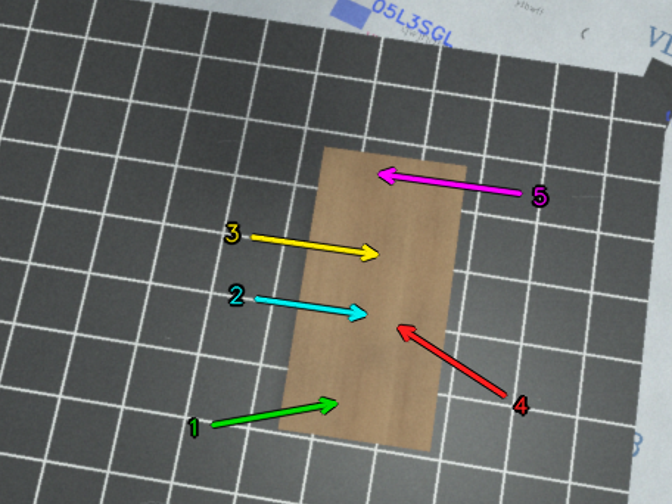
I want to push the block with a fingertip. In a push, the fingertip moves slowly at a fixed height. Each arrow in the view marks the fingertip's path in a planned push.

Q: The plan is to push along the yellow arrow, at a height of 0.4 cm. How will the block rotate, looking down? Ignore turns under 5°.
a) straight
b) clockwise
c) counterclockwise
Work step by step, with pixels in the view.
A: The push goes from [253, 237] to [375, 254].
In the view, it goes mostly right.
The center of mass is at [374, 307]. Projected to the push's height, it's at [374, 317].
The push's line passes above the center of mass.
Pushing right, above the center of mass, turns it clockwise.
Answer: b
